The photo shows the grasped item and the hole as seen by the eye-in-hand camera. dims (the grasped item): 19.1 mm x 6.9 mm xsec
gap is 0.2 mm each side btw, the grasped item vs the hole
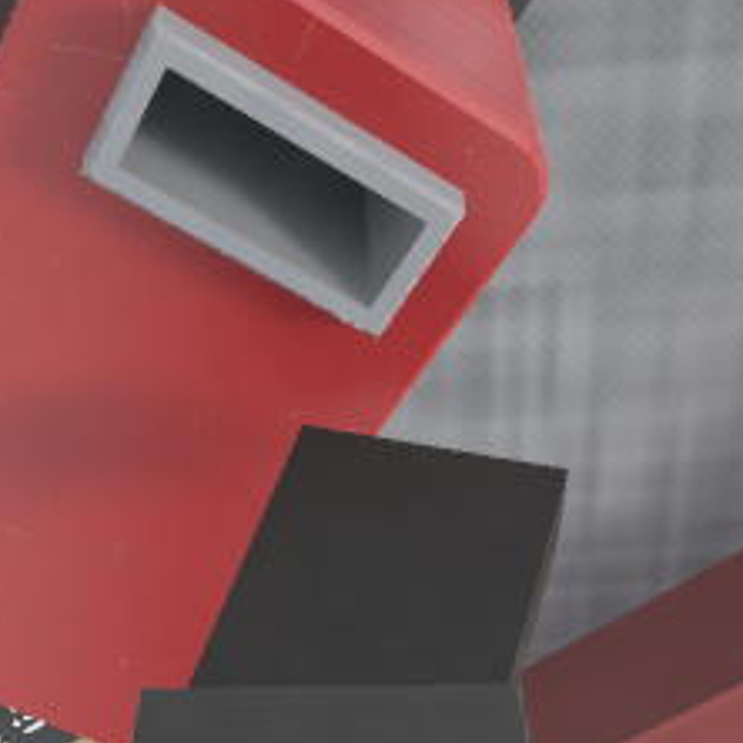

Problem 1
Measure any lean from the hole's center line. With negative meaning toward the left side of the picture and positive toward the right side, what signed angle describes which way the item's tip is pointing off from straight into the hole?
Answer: +16°

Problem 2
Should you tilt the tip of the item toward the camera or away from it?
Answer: away

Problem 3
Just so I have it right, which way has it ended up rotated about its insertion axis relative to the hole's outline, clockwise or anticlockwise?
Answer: Anticlockwise

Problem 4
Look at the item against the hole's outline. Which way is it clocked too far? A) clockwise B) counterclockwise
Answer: B

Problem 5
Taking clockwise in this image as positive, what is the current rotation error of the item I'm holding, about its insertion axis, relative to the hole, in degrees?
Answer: -32°

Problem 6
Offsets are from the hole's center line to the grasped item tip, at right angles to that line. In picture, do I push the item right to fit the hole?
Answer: No

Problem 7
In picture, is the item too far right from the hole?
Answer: Yes

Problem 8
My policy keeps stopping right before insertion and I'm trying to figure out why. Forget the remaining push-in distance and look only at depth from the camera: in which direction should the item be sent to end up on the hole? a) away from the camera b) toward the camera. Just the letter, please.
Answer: b
